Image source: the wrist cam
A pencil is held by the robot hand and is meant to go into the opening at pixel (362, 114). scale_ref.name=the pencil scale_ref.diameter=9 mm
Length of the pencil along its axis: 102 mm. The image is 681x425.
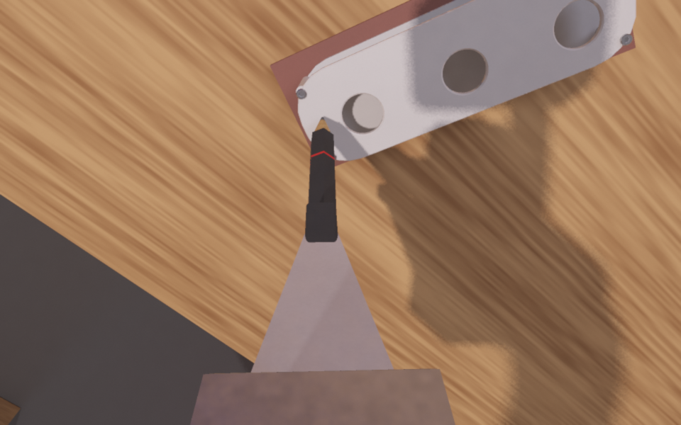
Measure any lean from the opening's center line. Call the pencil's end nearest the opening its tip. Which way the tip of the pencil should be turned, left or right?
It should be turned to the right.

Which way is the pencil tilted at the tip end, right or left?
Left

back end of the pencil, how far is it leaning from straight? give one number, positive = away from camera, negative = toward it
+7°

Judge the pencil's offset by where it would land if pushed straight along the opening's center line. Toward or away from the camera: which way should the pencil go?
Toward the camera

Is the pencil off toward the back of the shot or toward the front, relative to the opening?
Toward the back

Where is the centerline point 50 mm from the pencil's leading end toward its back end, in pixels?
(321, 185)

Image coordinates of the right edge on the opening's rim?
(382, 118)

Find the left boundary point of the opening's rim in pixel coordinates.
(342, 111)

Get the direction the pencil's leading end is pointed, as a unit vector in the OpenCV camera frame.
[-0.03, -0.58, 0.81]

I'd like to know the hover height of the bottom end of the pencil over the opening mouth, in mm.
2.7 mm

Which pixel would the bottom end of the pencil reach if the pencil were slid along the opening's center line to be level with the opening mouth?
(322, 115)

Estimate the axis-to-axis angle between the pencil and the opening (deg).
9°
